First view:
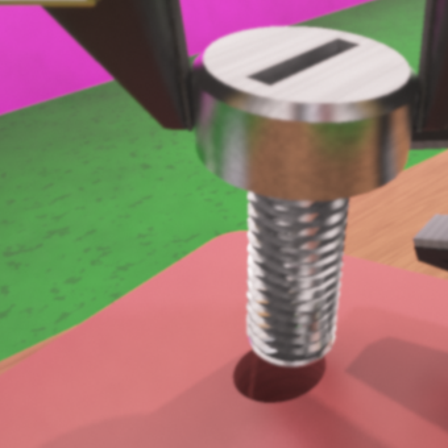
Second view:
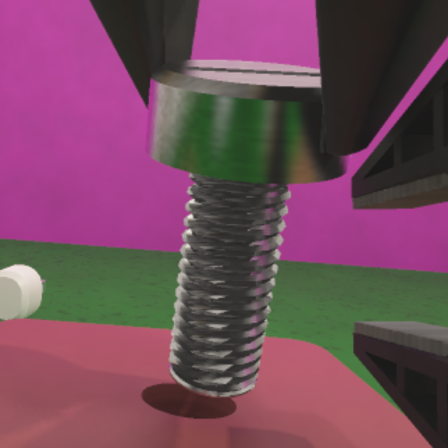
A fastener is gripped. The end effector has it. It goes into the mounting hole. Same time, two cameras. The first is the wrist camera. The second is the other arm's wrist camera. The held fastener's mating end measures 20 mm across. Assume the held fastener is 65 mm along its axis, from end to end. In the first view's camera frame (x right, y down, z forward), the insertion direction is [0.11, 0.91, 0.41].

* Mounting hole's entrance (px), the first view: [279, 368]
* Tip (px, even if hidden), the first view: [290, 335]
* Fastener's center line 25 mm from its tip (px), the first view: [296, 248]
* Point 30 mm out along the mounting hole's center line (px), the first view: [259, 253]
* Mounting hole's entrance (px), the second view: [188, 399]
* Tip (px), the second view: [211, 374]
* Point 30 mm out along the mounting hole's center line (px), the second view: [202, 268]
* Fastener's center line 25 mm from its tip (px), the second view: [226, 271]
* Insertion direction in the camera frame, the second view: [-0.08, 0.98, 0.16]
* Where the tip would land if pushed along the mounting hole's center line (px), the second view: [208, 402]
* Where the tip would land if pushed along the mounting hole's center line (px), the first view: [294, 358]

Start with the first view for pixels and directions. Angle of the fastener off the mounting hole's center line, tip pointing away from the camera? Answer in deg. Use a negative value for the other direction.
10.9

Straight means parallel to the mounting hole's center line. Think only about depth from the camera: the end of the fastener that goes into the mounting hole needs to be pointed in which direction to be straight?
Toward the camera

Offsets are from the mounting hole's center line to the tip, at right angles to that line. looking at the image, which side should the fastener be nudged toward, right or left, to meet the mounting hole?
left

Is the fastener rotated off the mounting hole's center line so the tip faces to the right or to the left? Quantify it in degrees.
8.7° left

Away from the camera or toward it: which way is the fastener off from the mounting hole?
away

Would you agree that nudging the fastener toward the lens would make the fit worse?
No
